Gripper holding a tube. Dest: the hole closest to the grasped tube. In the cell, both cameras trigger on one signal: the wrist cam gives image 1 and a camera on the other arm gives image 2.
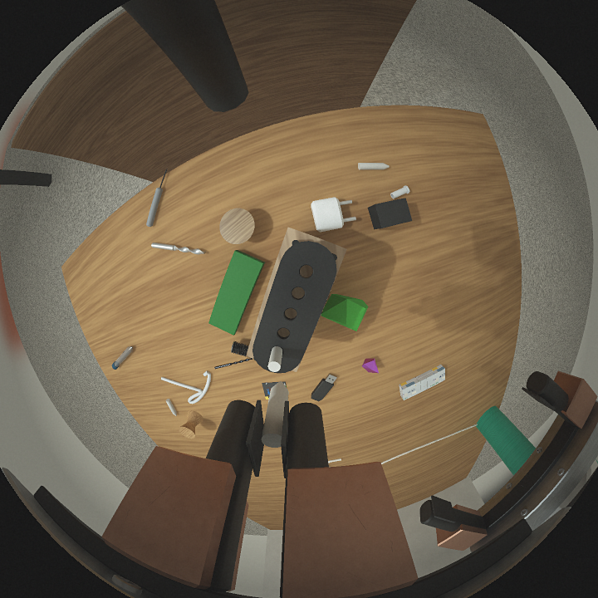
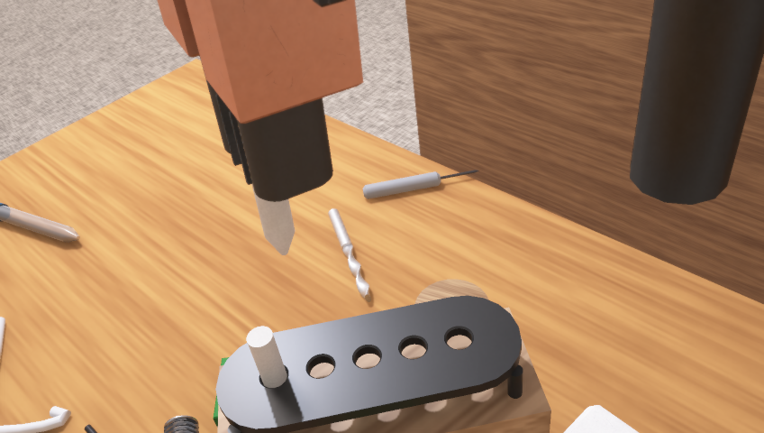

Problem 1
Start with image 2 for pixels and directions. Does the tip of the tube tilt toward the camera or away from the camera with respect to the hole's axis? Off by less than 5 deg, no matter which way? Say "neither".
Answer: neither
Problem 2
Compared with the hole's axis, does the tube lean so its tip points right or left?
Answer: left
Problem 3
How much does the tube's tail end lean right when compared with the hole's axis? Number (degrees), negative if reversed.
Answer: +2.7
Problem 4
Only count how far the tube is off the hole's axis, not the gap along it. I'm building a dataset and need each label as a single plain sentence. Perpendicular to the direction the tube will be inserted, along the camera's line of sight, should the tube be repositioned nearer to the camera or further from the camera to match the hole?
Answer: It should be repositioned further from the camera.
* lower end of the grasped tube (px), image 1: (280, 383)
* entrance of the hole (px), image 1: (283, 334)
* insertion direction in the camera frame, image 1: [0.00, -0.26, 0.97]
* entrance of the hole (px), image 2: (320, 366)
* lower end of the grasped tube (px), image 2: (284, 252)
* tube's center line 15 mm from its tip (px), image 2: (274, 211)
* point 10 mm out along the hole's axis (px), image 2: (315, 347)
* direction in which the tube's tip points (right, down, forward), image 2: [0.07, 0.77, 0.64]
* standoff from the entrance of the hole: 56.2 mm
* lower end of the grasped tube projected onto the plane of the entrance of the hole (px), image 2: (319, 372)
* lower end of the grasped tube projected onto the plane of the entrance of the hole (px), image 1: (286, 335)
